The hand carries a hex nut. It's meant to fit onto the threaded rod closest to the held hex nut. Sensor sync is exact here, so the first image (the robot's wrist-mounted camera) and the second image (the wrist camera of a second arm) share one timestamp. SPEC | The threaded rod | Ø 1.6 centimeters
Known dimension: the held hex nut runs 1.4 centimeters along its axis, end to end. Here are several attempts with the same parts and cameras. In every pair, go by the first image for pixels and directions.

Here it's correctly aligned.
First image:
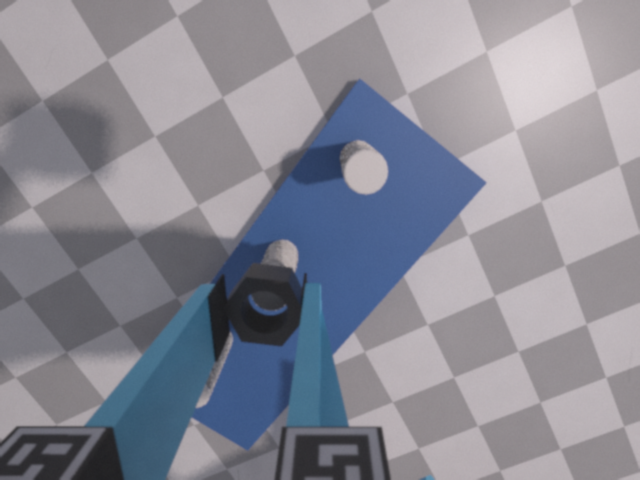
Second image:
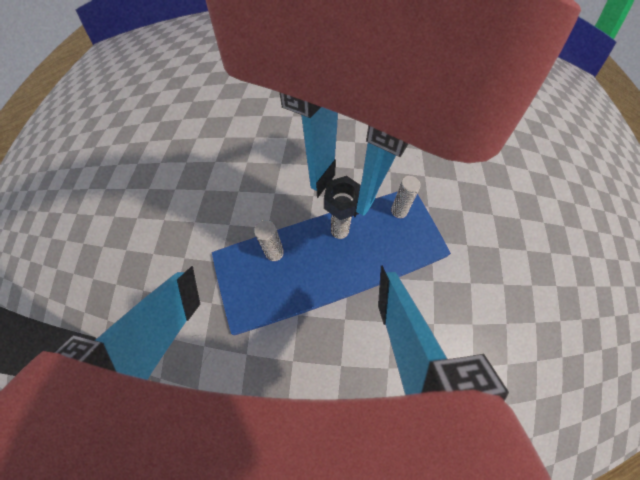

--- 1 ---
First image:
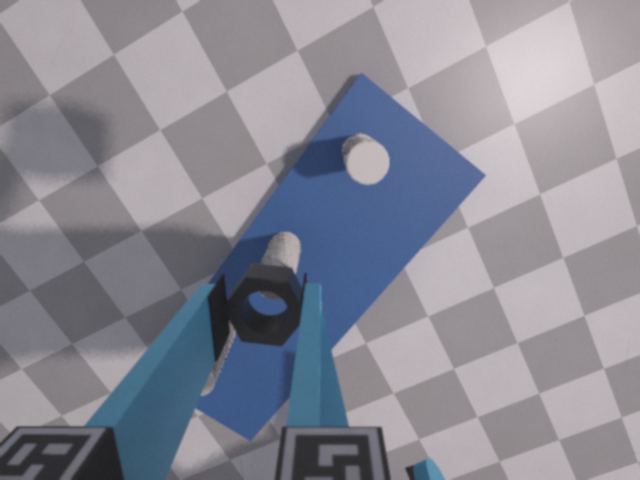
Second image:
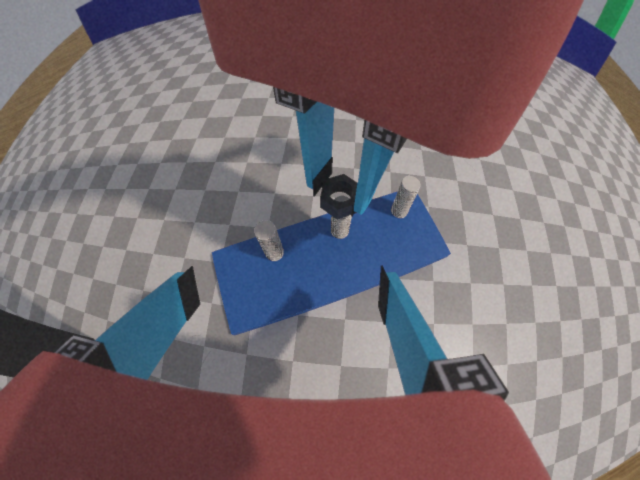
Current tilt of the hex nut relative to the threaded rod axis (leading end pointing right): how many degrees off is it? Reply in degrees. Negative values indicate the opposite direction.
0
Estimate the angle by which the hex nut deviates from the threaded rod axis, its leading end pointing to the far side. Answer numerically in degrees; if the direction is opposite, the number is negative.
0
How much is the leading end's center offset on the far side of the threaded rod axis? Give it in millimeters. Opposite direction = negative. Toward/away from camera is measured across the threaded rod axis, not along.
2.9
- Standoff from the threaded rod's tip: 6.0 mm

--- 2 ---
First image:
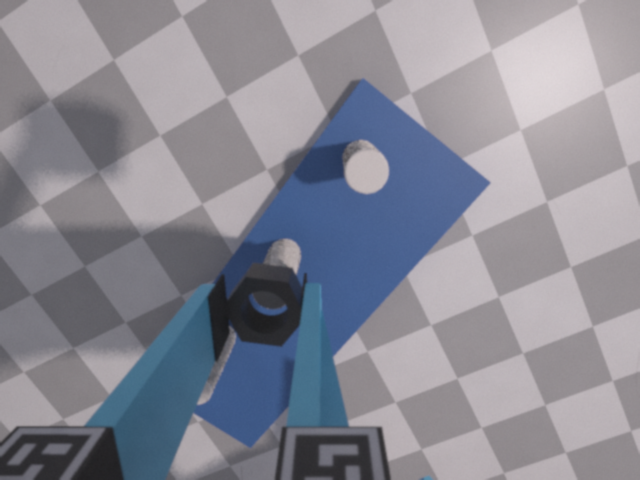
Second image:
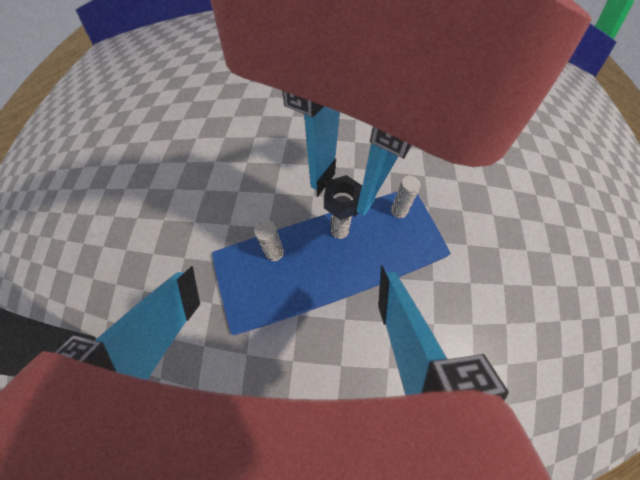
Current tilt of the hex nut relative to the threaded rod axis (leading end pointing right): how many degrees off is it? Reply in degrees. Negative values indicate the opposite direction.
0
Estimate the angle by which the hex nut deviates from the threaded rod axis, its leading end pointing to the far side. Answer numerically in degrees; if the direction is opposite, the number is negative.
0
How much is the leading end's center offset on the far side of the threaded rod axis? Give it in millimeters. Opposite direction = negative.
0.1
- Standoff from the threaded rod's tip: 2.5 mm

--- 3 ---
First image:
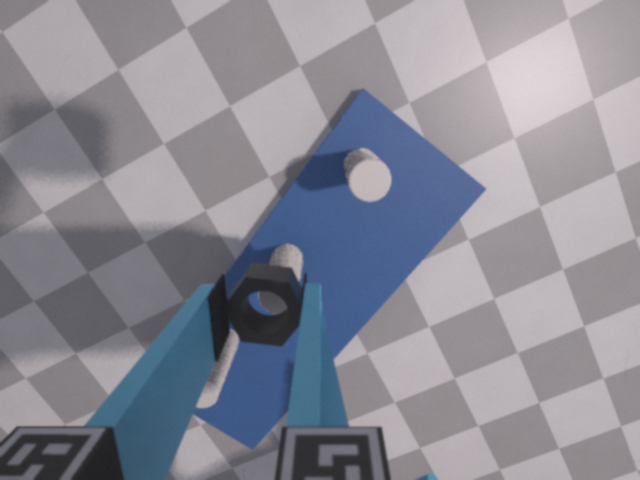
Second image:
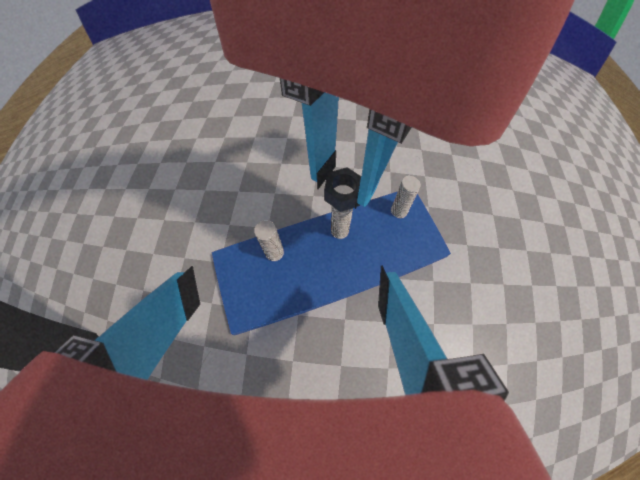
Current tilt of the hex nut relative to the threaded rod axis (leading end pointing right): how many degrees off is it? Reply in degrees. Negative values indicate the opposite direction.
0
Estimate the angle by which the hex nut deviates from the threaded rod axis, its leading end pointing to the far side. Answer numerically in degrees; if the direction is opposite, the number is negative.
0
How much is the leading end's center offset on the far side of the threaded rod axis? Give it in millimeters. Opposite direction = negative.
-3.0
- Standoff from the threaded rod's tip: 6.1 mm

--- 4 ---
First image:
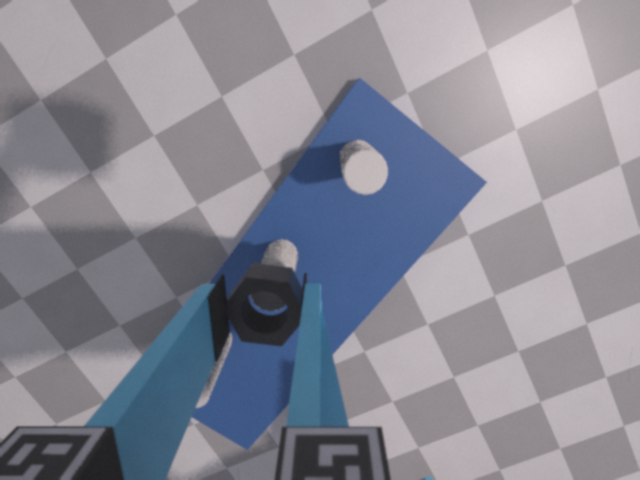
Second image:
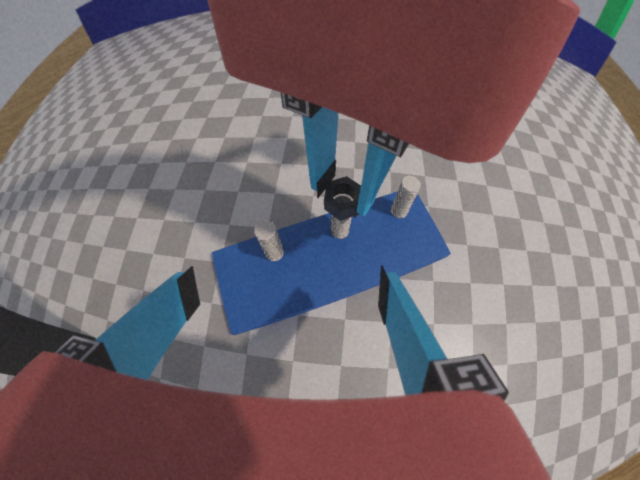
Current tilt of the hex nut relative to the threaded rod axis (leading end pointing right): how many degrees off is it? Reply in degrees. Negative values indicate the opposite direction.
0
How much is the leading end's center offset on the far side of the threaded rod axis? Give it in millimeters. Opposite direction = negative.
-0.1
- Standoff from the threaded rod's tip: 1.1 mm

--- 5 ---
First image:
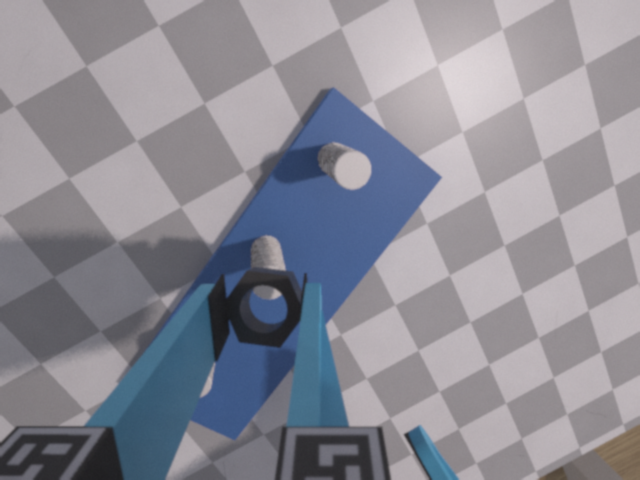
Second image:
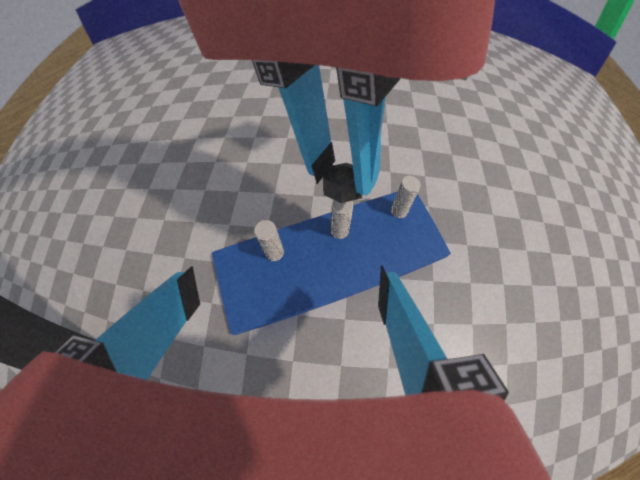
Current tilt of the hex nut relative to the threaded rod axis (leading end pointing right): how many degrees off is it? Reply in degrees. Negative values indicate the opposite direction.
12
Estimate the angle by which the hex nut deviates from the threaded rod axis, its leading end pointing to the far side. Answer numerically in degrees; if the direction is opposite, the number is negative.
17
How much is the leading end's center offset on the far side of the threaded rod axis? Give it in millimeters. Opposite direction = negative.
0.0
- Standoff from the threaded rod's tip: 17.6 mm
